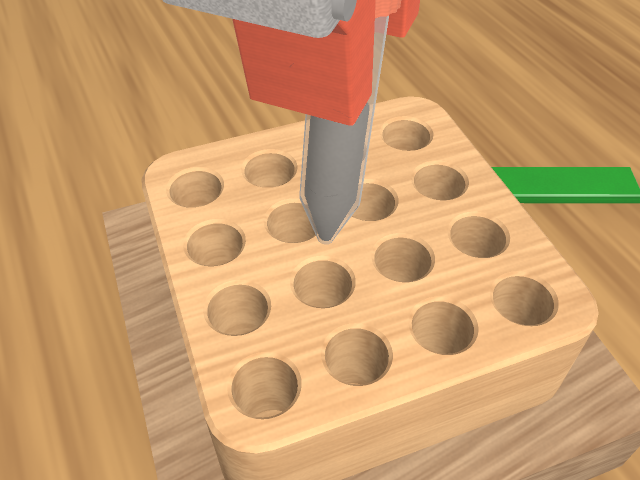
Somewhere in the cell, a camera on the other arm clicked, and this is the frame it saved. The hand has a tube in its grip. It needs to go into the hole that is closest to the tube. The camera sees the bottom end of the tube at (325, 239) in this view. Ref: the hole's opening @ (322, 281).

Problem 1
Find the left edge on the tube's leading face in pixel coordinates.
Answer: (317, 239)

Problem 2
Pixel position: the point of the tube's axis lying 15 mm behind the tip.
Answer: (331, 184)

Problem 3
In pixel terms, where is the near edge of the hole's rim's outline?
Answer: (322, 305)

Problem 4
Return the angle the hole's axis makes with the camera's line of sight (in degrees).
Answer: 37

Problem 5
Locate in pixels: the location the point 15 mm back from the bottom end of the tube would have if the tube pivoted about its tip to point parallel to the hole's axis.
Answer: (325, 191)

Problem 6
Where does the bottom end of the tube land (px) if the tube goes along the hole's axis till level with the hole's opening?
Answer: (325, 280)

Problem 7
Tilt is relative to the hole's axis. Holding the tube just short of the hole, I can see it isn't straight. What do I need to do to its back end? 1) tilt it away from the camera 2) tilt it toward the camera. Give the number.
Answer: 2

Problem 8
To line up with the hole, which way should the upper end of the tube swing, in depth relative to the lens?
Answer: Toward the lens

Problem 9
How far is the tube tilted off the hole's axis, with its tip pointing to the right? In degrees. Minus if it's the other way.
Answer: -5
